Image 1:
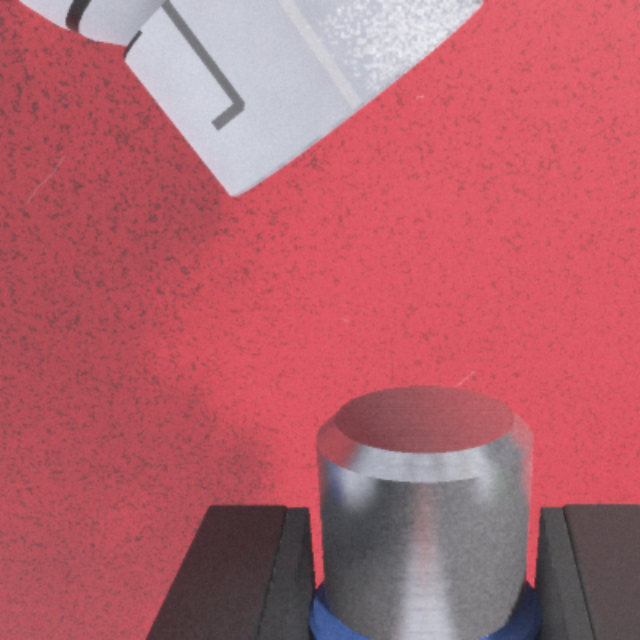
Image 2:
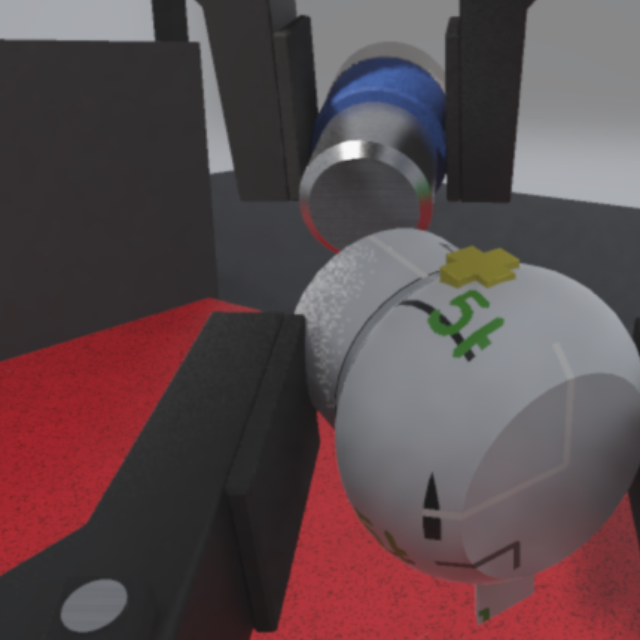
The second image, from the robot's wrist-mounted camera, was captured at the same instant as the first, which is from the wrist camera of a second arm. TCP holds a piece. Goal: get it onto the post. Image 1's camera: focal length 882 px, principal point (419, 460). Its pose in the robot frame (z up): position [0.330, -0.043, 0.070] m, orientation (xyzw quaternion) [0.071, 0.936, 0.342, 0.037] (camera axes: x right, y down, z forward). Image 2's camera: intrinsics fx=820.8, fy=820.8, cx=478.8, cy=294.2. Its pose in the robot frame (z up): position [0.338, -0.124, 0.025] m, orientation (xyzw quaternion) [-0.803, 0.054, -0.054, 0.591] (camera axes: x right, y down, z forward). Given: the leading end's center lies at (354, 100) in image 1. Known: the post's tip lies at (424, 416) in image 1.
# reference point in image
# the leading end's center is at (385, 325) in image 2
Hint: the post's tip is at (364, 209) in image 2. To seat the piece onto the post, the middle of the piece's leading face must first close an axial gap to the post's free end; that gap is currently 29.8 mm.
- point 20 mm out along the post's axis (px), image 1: (424, 215)
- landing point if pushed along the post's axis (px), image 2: (403, 224)
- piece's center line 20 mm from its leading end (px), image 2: (467, 397)

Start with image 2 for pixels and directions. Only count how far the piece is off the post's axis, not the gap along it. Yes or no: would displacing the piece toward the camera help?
Yes

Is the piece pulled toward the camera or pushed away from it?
pushed
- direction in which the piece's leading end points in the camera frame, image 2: [-0.57, -0.40, 0.72]

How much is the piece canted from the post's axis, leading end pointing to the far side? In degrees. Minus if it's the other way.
13.3

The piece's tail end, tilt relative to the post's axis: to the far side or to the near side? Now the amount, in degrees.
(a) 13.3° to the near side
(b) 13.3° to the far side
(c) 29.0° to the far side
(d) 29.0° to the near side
a
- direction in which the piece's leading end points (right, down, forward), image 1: [0.57, 0.72, 0.39]

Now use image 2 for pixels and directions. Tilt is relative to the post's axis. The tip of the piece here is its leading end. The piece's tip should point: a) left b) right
b
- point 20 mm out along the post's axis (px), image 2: (347, 271)
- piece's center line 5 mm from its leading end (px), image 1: (320, 51)
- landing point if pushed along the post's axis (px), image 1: (364, 406)
